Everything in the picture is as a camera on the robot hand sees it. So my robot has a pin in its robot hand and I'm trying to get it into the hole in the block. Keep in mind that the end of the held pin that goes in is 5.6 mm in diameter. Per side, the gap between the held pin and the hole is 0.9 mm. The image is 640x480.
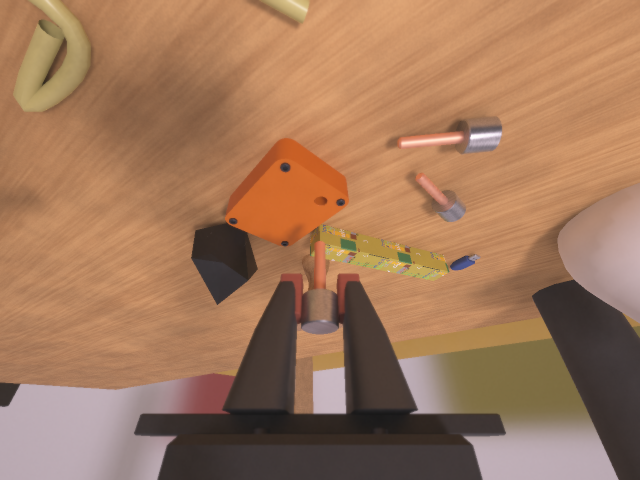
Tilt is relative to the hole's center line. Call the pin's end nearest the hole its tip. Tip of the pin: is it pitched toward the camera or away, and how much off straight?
Away, 3°
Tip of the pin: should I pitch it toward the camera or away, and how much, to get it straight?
Toward, 3°
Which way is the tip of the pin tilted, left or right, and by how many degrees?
Right, 2 degrees
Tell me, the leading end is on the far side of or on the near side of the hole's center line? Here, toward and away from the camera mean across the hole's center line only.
Far side
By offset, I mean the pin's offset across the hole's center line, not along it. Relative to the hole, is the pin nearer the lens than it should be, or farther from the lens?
Farther
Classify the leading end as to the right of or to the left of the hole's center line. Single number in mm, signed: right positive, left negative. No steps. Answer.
-1.4
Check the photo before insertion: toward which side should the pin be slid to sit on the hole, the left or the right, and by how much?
The right, 1.4 mm
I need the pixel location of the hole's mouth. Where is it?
(320, 201)
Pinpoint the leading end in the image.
(319, 242)
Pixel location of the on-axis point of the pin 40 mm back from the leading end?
(319, 316)
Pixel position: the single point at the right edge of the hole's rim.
(327, 201)
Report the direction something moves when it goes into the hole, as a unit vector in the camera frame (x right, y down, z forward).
[-0.03, -0.82, 0.57]
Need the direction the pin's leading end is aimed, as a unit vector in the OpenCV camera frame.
[0.00, -0.79, 0.61]
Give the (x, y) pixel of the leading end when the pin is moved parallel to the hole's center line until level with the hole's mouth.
(318, 205)
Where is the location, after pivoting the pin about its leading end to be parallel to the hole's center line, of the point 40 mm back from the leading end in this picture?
(322, 317)
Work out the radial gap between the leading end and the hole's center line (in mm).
3.2 mm
